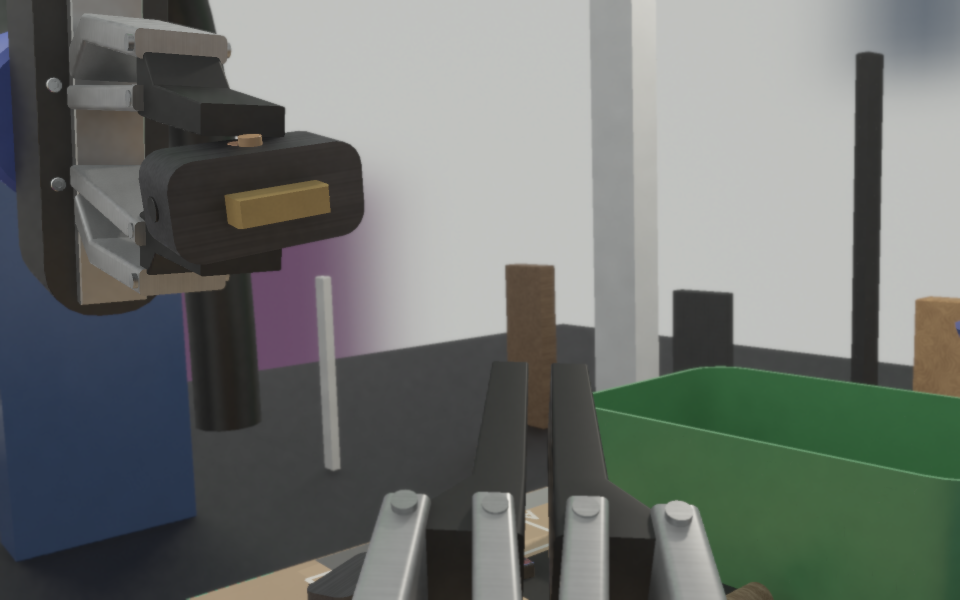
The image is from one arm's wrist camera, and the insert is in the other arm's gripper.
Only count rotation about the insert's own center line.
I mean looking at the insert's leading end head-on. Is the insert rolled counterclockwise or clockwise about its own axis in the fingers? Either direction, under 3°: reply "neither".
counterclockwise
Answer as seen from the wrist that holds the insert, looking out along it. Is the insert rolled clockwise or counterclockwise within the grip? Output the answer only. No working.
clockwise
